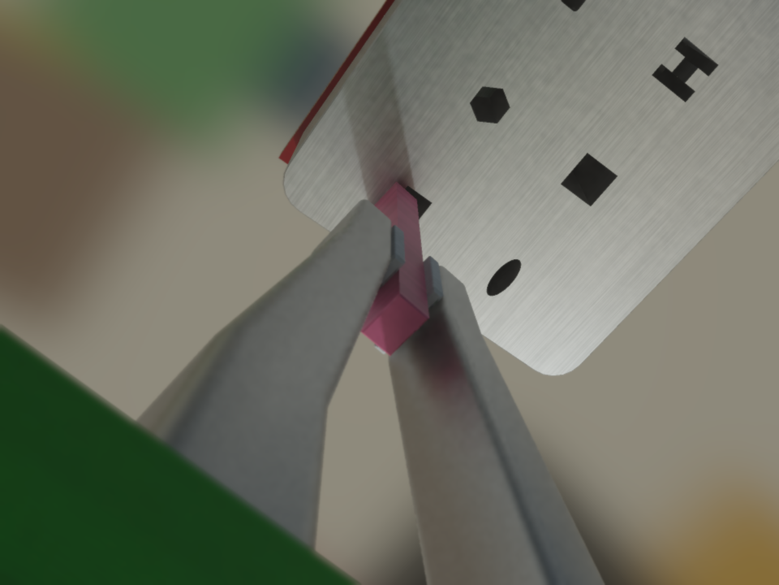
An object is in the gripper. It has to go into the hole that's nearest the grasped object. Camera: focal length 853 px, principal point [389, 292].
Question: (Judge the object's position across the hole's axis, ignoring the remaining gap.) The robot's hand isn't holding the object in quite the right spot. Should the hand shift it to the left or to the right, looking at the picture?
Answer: It should shift it to the right.
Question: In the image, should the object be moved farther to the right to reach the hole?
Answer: Yes
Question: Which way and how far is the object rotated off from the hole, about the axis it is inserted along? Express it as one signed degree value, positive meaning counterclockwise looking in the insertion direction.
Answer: -7°
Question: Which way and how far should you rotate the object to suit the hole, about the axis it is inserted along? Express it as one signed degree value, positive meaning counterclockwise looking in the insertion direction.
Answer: +7°
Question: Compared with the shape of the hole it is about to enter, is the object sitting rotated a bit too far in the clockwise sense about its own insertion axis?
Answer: Yes
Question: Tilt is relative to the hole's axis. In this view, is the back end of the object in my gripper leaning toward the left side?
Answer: No
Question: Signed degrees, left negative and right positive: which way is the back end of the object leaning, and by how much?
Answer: +2°
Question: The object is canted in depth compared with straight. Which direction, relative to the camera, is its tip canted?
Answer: Away from the camera
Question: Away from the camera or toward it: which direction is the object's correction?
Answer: Away from the camera.
